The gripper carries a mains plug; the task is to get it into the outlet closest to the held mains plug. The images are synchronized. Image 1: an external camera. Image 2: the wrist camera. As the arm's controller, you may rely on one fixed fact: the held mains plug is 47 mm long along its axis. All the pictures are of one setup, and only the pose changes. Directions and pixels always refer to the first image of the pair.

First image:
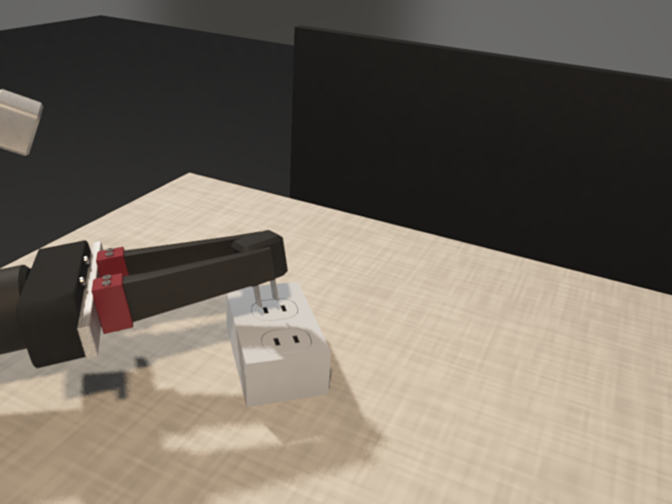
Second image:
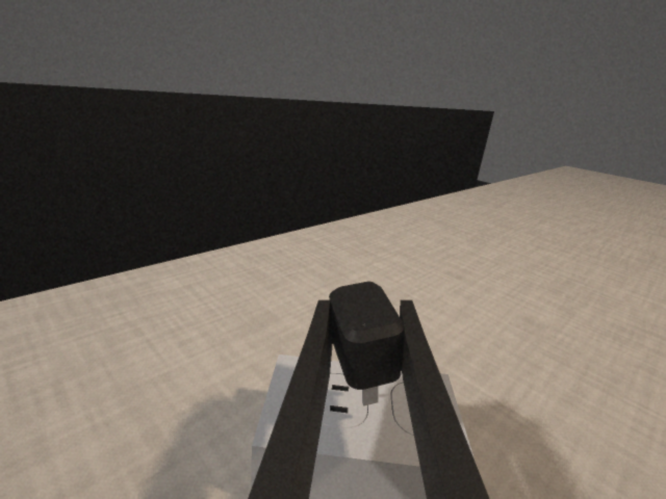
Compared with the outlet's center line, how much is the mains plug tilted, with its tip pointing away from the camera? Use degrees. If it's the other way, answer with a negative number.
-6
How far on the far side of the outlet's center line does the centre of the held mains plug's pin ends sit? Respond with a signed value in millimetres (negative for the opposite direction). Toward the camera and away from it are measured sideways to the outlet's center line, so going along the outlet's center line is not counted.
-11
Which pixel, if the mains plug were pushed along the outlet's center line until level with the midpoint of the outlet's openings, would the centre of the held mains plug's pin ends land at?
(267, 318)

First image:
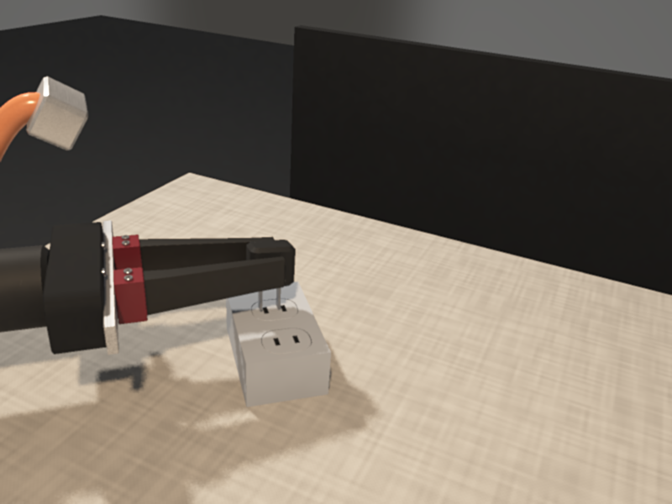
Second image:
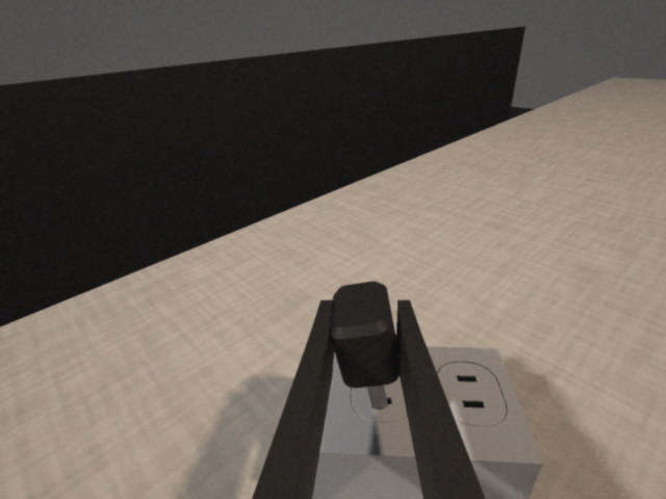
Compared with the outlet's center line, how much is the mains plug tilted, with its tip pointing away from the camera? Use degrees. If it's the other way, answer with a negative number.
-10
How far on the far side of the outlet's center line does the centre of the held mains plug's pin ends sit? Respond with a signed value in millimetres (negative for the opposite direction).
0
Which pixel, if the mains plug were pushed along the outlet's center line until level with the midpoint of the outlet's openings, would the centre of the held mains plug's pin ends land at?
(269, 309)
